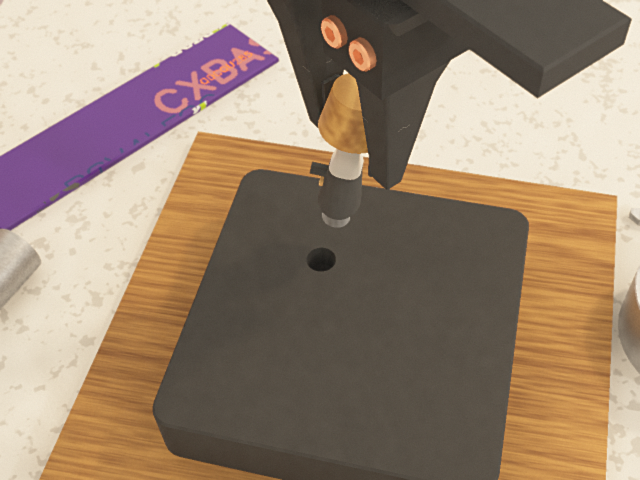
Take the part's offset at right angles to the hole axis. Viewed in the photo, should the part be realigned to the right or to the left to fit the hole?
Left
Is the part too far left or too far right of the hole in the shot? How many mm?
Right, 4 mm
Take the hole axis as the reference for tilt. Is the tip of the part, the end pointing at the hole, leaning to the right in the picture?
No
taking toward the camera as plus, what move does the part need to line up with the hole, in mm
+6 mm
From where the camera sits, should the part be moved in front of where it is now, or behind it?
in front
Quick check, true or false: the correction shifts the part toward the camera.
True
